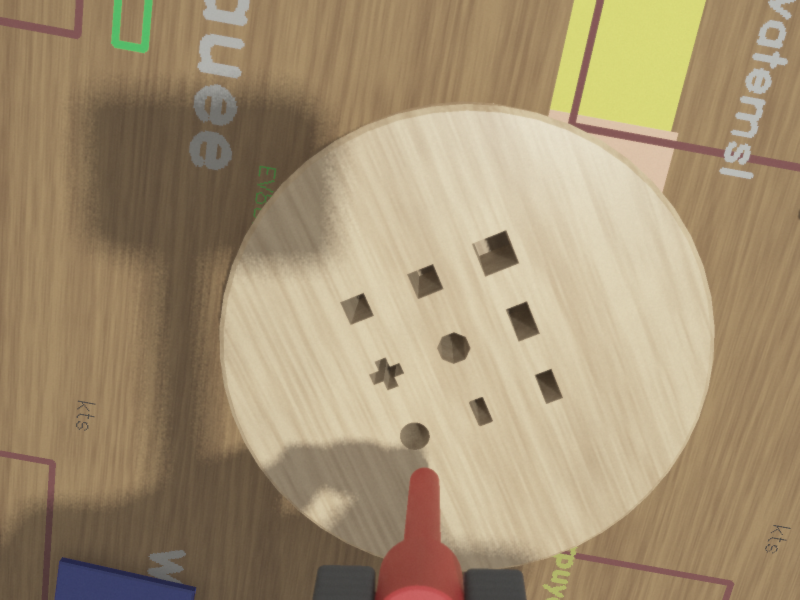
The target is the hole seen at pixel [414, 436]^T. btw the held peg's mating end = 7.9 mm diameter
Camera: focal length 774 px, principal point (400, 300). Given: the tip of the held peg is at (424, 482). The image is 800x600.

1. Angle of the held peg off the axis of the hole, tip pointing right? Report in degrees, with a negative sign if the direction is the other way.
1

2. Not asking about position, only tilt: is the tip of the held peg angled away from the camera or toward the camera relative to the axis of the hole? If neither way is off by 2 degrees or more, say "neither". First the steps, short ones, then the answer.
If it were straight, the held peg would be seen about 29° from end-on
It's seen about 18° from end-on
Its tail end leans 29 - 18 = 11° toward the camera, so its tip points away from the camera
Answer: away

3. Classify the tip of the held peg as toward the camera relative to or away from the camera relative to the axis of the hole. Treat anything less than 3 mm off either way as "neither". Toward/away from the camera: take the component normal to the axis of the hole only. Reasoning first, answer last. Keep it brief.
Tip at (424, 482), hole at (414, 436)
Gap along the axis ≈ 12.2 mm
Pushed straight in, it lands at (425, 460)
Its miss has a component of 23.9 px away from the camera
Scale that way ≈ 3.27 px/mm
Offset = 23.9 / 3.27 = 7.3 mm
Answer: away

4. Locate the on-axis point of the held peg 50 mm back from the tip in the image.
(421, 559)

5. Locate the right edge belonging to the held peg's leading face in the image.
(439, 482)

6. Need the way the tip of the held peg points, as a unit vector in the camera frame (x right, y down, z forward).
[0.04, -0.07, 1.00]

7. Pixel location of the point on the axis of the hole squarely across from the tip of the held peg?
(413, 456)
